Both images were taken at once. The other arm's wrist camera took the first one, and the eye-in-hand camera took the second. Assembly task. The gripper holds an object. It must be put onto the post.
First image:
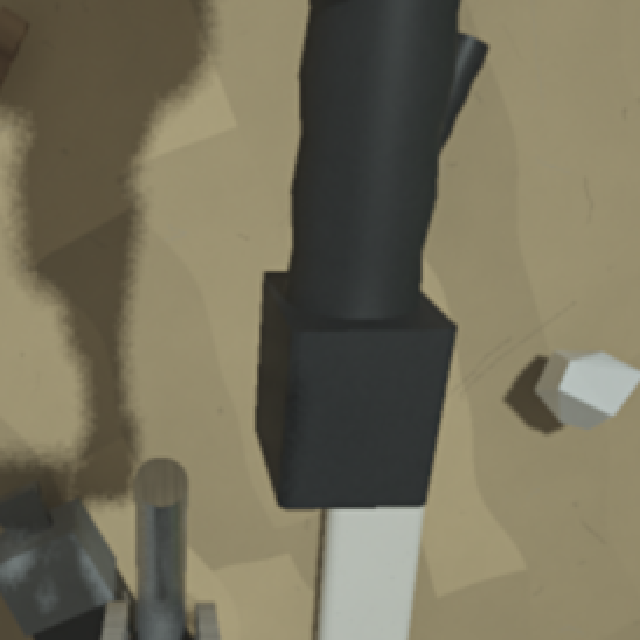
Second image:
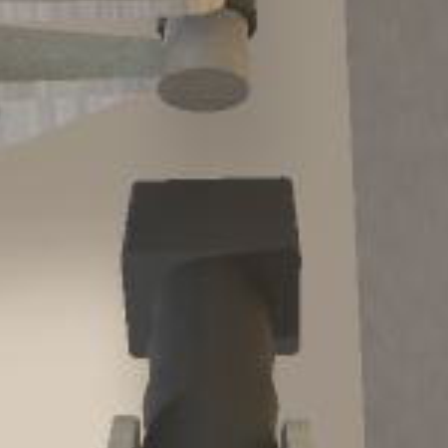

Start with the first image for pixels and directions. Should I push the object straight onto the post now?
No. Move the object 21.8 mm left and 3.9 mm toward the camera. Then slide it straight on.
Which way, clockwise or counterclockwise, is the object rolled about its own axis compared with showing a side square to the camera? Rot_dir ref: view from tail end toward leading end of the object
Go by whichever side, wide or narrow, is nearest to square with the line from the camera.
Counterclockwise
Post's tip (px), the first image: (161, 480)
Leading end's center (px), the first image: (333, 463)
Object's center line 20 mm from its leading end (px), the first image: (349, 309)
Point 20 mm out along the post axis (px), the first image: (161, 328)
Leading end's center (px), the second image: (213, 229)
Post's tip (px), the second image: (203, 90)
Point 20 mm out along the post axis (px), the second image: (200, 150)
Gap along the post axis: 1.7 mm
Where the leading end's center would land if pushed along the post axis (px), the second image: (213, 224)
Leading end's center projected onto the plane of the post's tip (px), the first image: (331, 475)
